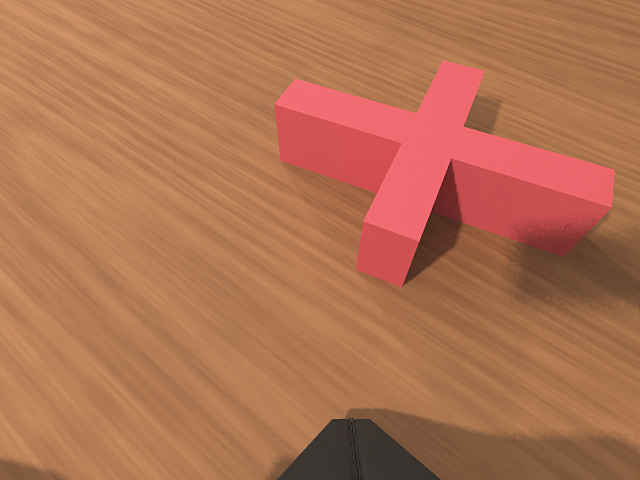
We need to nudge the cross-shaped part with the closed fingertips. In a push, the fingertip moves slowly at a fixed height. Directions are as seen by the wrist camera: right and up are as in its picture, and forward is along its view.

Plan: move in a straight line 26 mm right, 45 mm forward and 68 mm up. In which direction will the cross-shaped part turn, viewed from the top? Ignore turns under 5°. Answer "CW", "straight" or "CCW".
straight

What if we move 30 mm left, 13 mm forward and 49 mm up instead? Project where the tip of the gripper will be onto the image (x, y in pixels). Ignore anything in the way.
(262, 268)
